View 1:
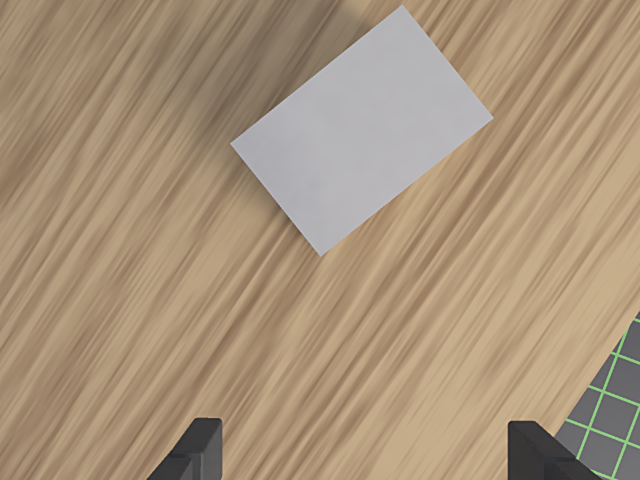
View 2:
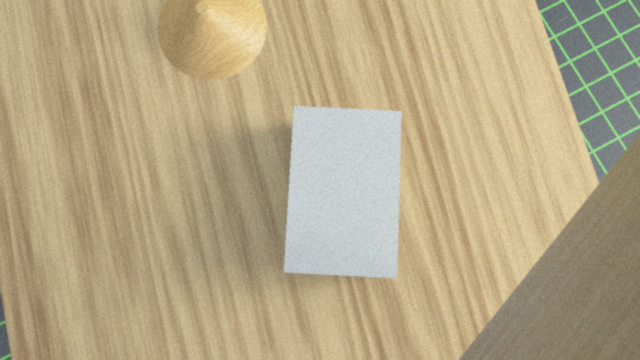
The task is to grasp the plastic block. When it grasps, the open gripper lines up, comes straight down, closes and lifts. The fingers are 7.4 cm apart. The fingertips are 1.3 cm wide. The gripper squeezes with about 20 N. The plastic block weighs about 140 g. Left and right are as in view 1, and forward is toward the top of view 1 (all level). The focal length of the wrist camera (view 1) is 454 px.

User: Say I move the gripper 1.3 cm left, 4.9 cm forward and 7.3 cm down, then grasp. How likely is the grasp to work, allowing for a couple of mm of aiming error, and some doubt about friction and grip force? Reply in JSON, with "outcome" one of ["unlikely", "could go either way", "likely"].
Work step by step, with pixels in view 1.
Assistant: Open fingertips: (230, 253) and (406, 253)
Their height above the table: 1.3 cm
Way in: clear.
The fingers overlap it by 2.1 cm from their tips.
They meet a corner or a slope.
That's too steep for friction to hold.
Answer: {"outcome": "unlikely"}

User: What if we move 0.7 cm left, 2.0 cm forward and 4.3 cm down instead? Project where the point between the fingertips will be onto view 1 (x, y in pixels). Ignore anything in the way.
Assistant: (333, 338)

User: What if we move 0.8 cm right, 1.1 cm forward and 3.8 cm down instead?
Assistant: (378, 364)

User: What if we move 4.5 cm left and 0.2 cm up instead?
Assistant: (188, 453)

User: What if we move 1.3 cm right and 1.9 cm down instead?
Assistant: (403, 420)

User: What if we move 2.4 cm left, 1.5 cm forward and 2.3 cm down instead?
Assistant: (282, 366)

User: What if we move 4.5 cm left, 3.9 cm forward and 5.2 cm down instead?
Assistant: (232, 279)
